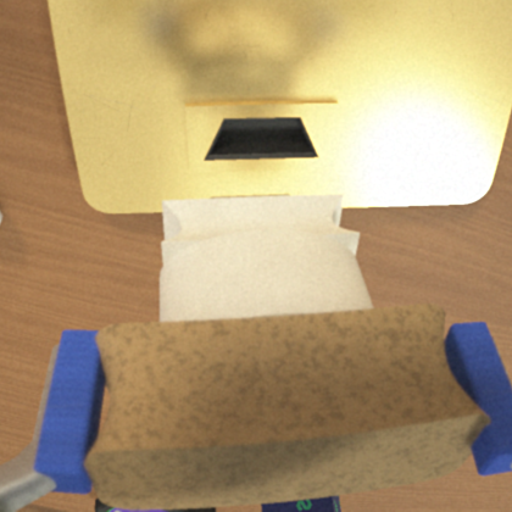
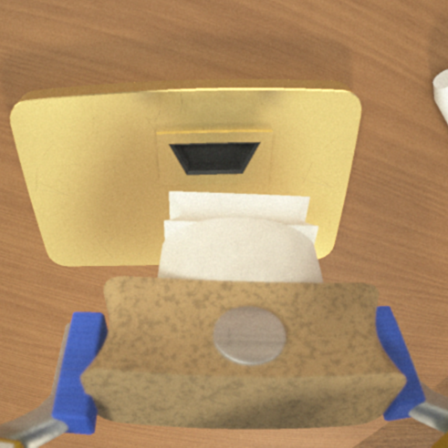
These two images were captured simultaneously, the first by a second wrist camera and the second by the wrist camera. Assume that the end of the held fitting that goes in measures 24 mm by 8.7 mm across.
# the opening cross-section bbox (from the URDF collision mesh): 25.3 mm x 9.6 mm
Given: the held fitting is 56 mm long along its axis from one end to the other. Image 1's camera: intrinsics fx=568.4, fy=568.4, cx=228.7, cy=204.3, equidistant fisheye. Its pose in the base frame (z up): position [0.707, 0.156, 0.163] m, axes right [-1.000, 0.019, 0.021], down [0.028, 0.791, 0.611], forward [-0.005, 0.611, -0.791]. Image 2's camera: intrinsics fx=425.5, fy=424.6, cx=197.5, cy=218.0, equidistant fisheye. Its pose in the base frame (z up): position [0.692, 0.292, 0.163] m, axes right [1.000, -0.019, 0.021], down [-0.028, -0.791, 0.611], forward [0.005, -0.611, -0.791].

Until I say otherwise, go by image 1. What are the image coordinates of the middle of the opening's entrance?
x=262, y=138
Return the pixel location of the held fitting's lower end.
x=249, y=211
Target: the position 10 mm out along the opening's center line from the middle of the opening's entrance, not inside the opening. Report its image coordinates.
x=265, y=162
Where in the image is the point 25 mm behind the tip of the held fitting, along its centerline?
x=265, y=304
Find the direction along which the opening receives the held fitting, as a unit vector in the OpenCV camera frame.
[-0.02, -0.61, 0.79]
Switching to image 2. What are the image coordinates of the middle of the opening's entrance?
x=214, y=158
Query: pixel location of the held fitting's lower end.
x=237, y=206
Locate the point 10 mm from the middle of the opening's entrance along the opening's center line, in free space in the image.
x=216, y=175
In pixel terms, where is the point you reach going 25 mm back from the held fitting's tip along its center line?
x=240, y=275
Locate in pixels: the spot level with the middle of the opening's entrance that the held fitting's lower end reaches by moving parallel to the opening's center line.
x=228, y=156
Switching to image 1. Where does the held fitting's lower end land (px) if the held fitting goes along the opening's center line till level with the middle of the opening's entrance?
x=243, y=141
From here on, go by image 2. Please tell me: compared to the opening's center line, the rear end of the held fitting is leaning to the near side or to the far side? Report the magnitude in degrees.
1° to the near side
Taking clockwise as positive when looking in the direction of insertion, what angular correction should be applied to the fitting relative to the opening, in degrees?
-2°
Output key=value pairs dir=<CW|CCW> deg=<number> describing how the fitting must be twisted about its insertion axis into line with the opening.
dir=CCW deg=2
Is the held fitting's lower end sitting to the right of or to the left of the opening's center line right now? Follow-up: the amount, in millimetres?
4 mm right
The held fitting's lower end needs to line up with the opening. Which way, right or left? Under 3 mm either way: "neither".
Left
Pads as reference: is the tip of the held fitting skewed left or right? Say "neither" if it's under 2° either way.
Right
